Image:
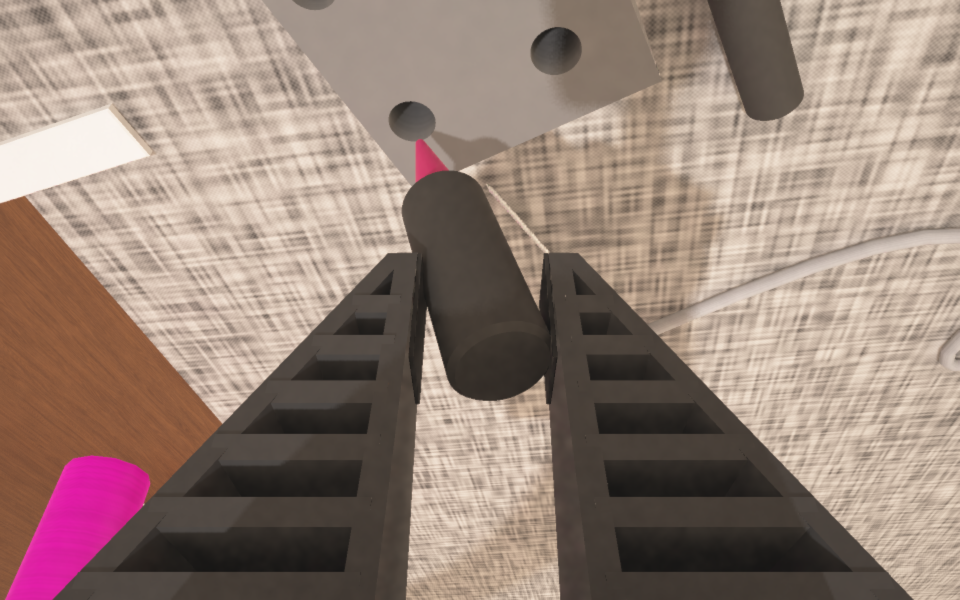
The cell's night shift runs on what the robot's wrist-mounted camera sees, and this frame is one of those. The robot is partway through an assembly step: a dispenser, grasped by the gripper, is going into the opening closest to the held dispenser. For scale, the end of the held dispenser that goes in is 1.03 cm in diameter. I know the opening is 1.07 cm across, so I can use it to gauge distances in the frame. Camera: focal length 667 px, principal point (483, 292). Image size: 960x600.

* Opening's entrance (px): (412, 121)
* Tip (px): (420, 143)
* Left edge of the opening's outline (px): (388, 118)
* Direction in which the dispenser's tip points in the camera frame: [-0.24, -0.64, 0.73]
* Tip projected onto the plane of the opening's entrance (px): (423, 113)

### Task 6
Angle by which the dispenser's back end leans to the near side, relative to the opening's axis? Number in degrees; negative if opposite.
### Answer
9.9

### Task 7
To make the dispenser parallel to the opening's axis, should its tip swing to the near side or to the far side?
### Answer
Near side

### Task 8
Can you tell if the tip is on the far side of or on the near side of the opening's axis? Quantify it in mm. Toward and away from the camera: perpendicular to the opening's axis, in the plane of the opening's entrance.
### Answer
2.6 mm to the near side

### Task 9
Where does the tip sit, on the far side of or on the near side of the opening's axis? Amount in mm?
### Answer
2.6 mm to the near side

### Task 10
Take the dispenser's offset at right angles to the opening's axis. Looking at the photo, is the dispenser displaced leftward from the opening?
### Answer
No
